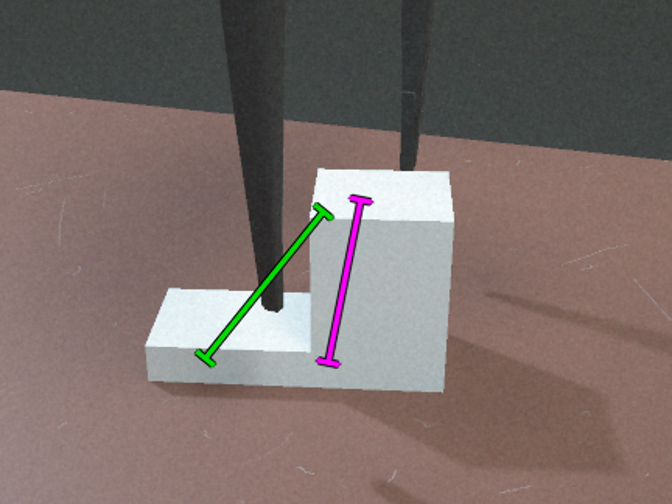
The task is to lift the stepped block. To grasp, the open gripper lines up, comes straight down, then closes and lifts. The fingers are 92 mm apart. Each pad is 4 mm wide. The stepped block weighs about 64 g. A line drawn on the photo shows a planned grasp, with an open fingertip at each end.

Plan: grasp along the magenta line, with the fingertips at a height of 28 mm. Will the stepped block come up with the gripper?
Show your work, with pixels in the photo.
Open fingertips: (328, 362) and (360, 200)
Way in: clear.
The fingers overlap it by 22 mm from their tips.
Width at the pads: 31 mm
Once gripped, the pads press on it head-on.
Weight: about 64 g
Center of mass: (347, 291), 0 mm horizontally from the middle of where it's gripped
The pads can hold that.
Answer: Yes.
